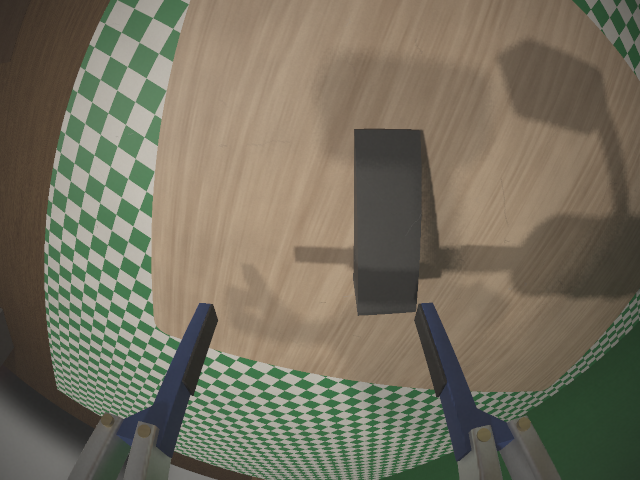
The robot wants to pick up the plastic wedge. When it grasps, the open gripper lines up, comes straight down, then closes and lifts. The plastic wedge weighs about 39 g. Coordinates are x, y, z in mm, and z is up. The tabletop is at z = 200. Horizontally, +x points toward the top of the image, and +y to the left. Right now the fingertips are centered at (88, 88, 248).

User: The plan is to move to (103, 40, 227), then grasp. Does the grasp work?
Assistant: No.

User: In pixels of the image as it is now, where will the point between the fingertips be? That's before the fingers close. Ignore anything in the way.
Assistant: (420, 256)

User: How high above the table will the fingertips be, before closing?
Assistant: 27 mm
